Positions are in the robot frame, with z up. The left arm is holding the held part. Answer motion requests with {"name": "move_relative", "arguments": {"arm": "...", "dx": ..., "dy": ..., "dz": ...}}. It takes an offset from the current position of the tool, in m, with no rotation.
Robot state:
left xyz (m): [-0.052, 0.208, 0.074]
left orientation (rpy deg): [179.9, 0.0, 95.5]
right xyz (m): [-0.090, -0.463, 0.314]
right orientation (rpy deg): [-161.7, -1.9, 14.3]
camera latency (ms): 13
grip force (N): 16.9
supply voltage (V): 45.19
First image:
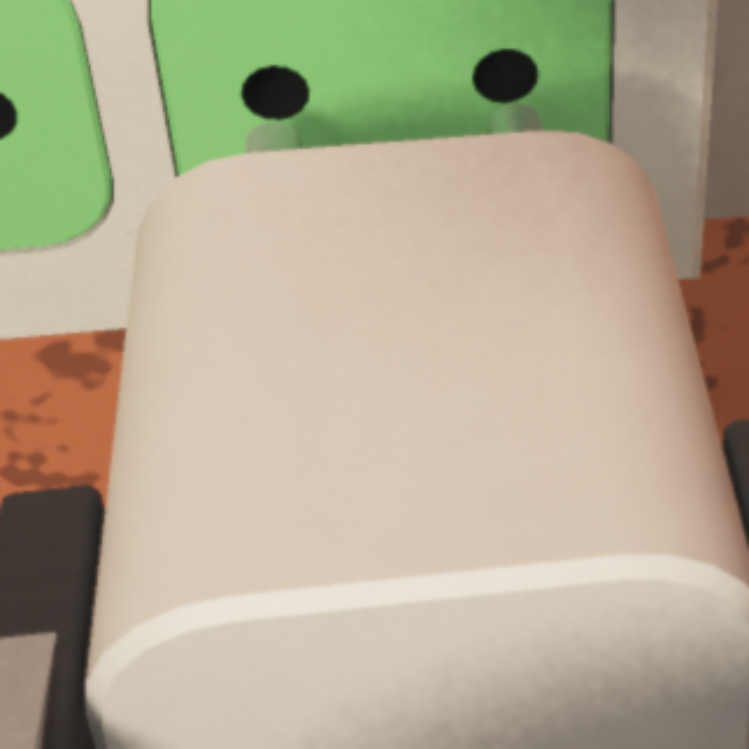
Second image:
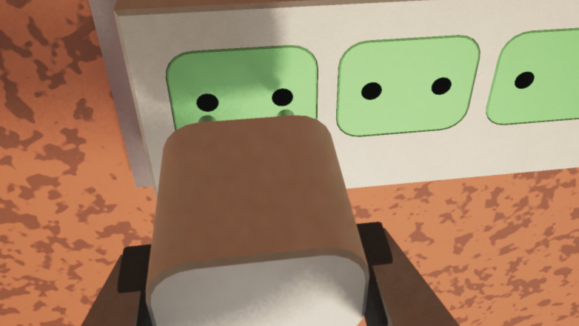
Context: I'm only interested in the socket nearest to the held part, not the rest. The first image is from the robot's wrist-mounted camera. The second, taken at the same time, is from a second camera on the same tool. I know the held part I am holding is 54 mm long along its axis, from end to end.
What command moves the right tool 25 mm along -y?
{"name": "move_relative", "arguments": {"arm": "right", "dx": 0.000, "dy": -0.025, "dz": 0.000}}

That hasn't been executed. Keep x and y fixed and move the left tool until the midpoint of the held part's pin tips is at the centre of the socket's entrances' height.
{"name": "move_relative", "arguments": {"arm": "left", "dx": 0.000, "dy": 0.000, "dz": -0.007}}
